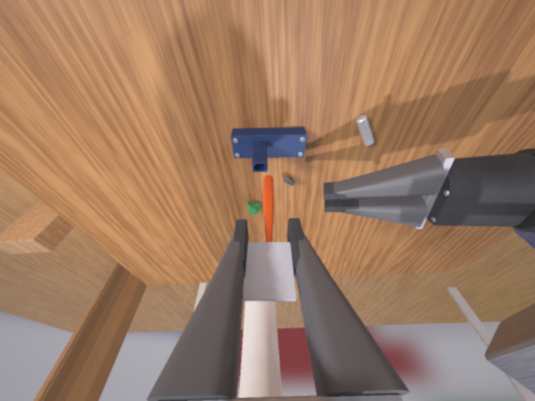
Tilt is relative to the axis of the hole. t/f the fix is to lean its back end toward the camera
false

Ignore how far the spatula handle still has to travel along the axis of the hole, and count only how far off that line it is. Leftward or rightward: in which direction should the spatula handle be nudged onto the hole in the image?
Leftward

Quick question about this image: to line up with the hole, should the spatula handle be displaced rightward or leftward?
It should be displaced leftward.
